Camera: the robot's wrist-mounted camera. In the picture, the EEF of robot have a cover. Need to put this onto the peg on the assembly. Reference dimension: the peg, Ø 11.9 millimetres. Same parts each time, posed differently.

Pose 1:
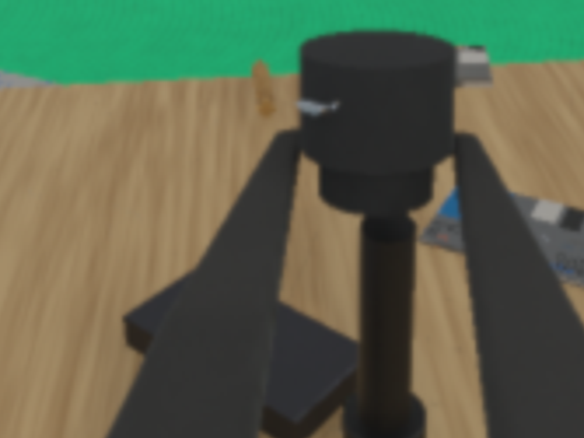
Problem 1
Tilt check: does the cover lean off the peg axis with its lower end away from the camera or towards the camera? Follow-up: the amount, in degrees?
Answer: Towards, 10°
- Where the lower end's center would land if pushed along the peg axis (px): x=375, y=227

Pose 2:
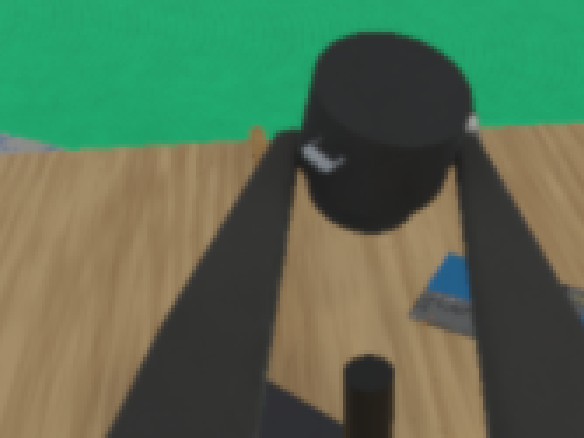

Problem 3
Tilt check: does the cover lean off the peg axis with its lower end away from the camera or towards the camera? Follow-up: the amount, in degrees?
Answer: Away, 18°
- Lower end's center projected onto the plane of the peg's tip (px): x=360, y=372

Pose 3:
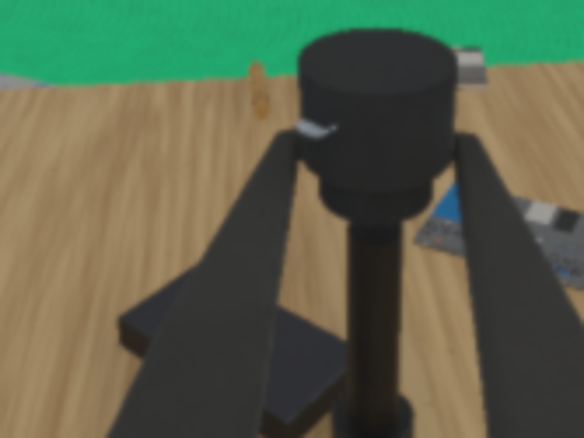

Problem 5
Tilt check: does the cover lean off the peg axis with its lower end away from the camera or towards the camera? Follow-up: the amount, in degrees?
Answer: 0°
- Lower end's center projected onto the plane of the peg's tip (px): x=375, y=228

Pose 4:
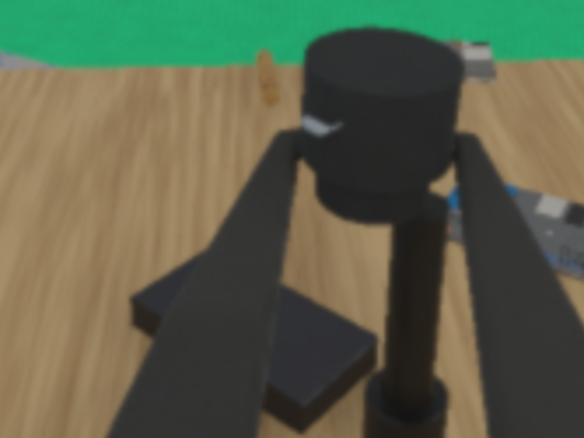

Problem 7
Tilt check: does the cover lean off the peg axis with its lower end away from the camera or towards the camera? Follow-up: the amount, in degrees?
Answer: 0°
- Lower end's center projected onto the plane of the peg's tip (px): x=370, y=206

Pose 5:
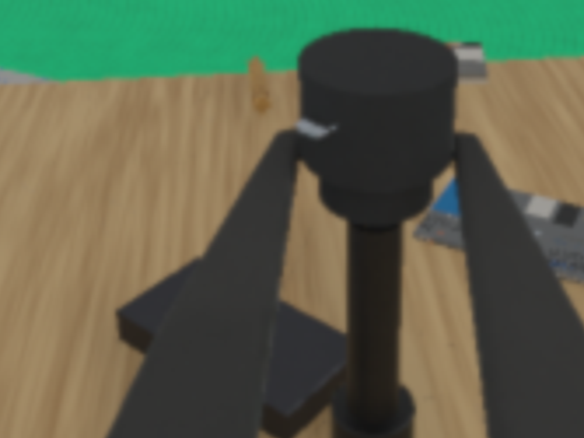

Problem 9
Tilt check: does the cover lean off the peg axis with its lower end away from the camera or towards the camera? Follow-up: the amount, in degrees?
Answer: 0°
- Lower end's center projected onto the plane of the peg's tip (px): x=375, y=215

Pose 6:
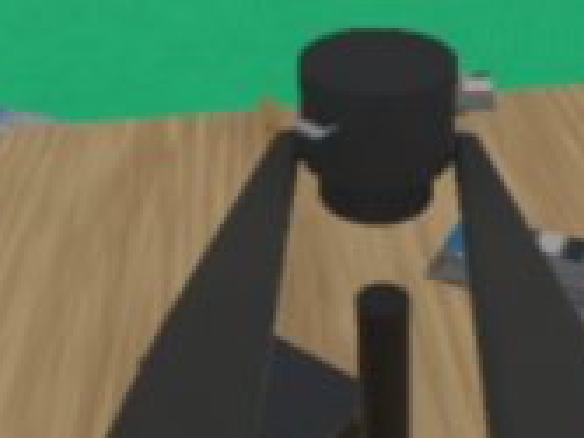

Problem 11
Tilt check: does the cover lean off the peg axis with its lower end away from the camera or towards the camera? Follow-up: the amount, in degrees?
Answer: 0°
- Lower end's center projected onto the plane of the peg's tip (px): x=378, y=302

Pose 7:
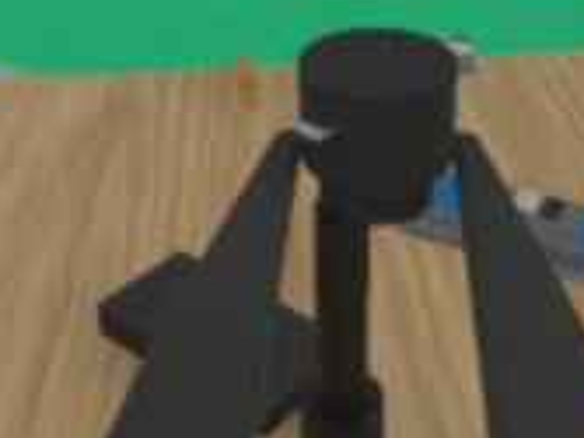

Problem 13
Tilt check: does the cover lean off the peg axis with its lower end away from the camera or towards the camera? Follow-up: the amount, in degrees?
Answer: Away, 1°
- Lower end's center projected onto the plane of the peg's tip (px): x=375, y=204

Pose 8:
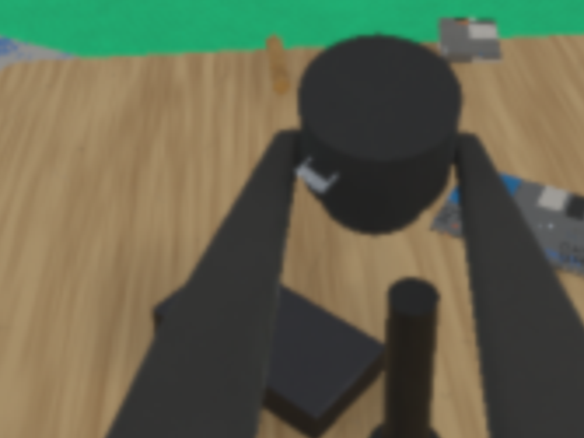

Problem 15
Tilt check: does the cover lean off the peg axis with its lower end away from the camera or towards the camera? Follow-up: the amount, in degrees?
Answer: Away, 17°
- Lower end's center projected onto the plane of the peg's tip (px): x=371, y=294
